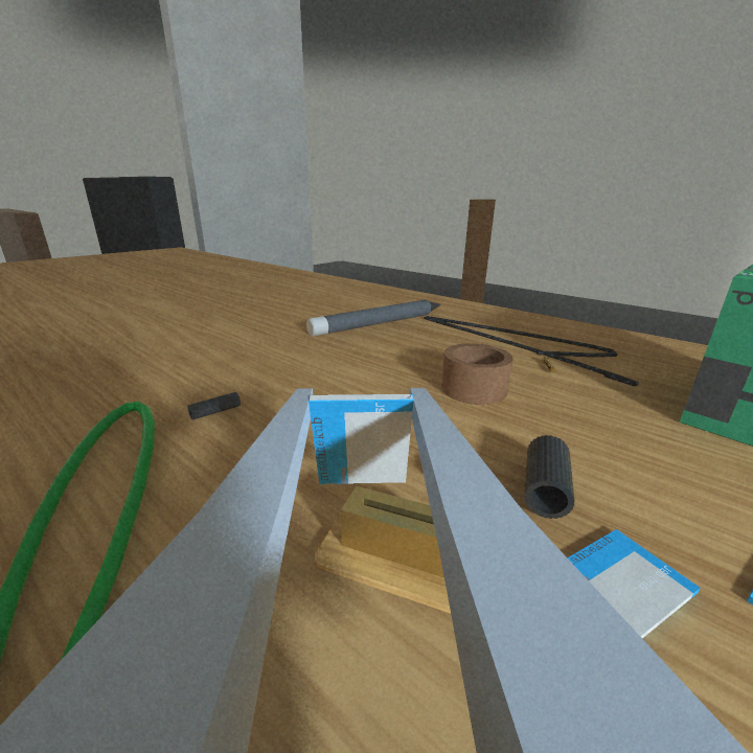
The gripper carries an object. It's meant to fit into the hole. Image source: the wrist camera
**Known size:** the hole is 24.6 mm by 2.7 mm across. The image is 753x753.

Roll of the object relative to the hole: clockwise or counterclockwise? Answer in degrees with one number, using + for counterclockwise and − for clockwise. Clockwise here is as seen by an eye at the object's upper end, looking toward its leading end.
22.6
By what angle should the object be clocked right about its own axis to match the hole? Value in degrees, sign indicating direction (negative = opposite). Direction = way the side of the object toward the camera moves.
-22.6
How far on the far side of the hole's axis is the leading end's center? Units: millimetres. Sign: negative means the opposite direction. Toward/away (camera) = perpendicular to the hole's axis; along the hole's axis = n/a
2
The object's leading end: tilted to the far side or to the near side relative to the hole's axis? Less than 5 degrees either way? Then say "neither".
Far side
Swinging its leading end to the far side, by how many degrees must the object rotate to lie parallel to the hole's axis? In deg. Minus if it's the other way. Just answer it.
-15.7
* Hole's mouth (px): (402, 512)
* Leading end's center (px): (362, 480)
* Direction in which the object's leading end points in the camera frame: [-0.01, 0.76, 0.64]
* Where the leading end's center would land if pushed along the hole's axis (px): (362, 505)
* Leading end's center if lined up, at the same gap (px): (403, 487)
